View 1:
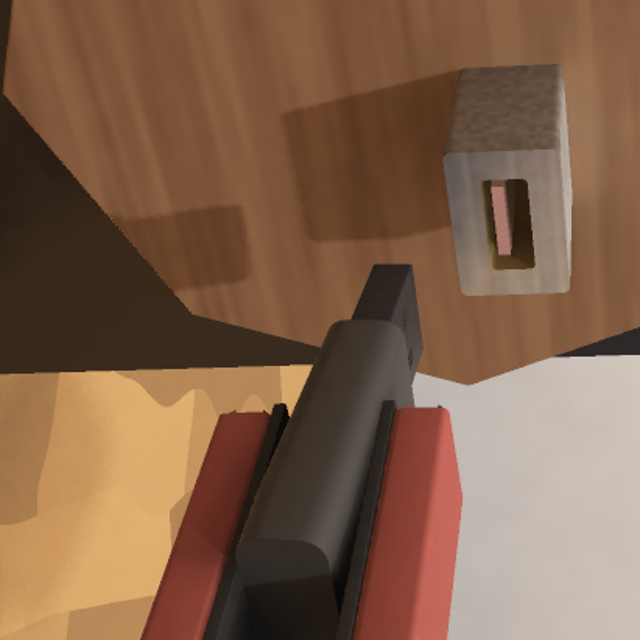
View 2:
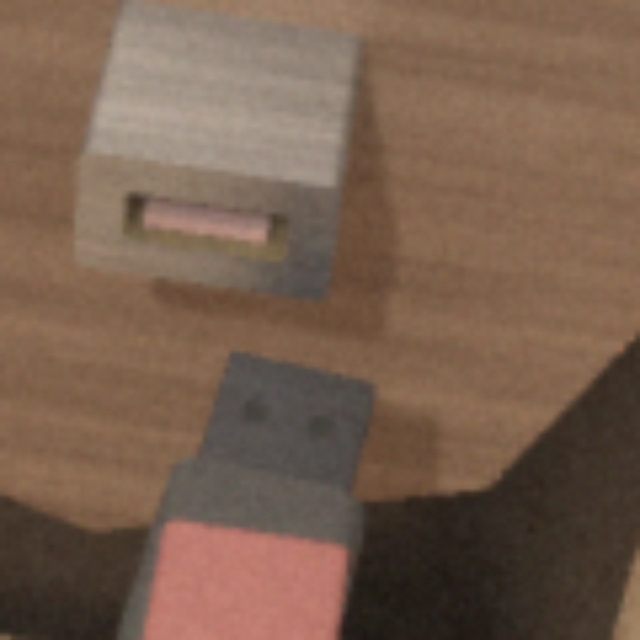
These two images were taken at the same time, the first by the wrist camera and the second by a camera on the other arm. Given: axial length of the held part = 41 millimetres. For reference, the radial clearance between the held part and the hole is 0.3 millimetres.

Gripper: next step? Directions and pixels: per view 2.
Tilt the held part's back end 5.7° to the right and 4.2° nearer to the camera, pivoting on its tip. Shift the held part 9.6 mm to the left and 12.8 mm nearer to the camera. Then slide it straight in.
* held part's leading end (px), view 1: (399,306)
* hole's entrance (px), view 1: (508,225)
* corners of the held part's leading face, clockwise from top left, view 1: (373,262), (412,262), (424,349), (386,348)
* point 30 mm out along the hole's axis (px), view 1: (488,435)
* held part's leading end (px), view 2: (302,381)
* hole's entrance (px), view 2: (205,227)
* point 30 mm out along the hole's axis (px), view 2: (143,531)
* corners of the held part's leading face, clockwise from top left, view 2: (231,346), (378,380), (372,414), (227,381)
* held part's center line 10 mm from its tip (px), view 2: (273,480)
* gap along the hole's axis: 2.5 mm
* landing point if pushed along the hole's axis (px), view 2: (305,358)
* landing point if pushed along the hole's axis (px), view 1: (402,292)
